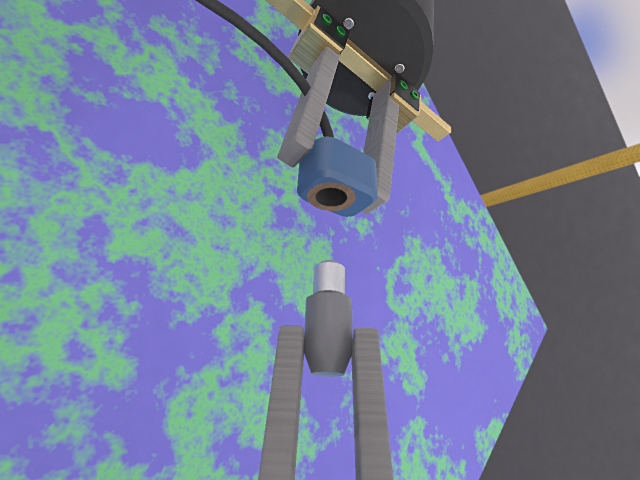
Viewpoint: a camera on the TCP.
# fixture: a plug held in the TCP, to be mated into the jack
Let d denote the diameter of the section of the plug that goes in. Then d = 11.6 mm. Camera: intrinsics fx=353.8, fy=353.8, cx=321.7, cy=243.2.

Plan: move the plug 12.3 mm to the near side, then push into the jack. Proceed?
Yes. It's already straight, so go ahead.
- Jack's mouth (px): (331, 197)
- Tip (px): (329, 264)
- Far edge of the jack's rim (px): (331, 206)
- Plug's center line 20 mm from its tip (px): (328, 317)
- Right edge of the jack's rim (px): (347, 197)
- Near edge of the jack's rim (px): (331, 187)
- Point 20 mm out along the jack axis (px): (330, 244)
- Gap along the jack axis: 21.7 mm
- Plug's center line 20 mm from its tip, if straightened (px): (328, 317)
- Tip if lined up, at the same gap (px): (330, 249)
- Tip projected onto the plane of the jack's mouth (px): (330, 215)
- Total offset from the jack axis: 12.3 mm
